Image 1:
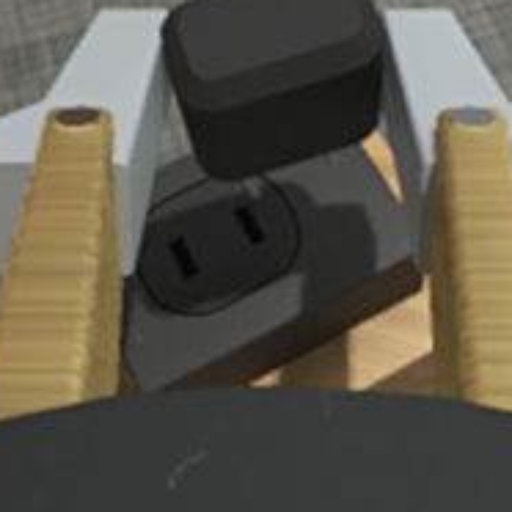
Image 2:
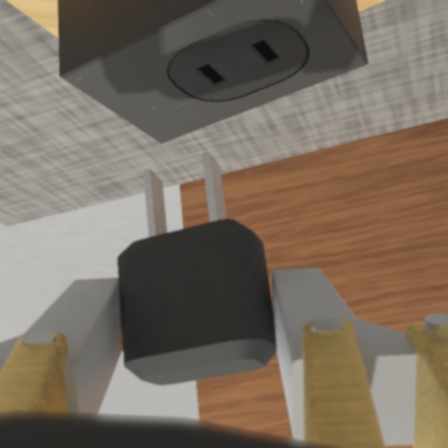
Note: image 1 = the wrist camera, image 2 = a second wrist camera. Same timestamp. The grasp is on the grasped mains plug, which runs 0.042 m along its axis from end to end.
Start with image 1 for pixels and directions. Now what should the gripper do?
Twist the grasped mains plug 10 degrees counterclockwise, as seen from its tail end. Shift the grasped mains plug 14 mm left and 1 mm to the near side. Then guide it straight in.

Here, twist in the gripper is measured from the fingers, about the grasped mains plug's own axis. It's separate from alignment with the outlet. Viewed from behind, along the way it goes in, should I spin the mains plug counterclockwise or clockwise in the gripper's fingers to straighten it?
clockwise

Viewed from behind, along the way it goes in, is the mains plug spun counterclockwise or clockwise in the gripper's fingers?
counterclockwise
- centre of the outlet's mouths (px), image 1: (216, 240)
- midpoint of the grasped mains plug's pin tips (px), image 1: (289, 168)
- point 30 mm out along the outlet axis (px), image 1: (195, 159)
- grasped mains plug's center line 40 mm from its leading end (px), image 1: (269, 30)
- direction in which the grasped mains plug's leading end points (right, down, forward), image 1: [0.07, 0.52, 0.85]
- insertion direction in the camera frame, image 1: [0.05, 0.55, 0.84]
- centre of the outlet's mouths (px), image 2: (237, 64)
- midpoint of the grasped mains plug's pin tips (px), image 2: (181, 166)
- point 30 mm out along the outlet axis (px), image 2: (254, 197)
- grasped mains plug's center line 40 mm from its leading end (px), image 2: (201, 361)
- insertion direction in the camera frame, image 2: [-0.09, -0.95, 0.31]
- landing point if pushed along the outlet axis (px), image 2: (174, 80)
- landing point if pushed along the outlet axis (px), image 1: (294, 221)

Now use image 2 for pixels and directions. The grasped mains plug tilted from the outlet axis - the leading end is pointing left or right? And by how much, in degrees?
left, 1 degree
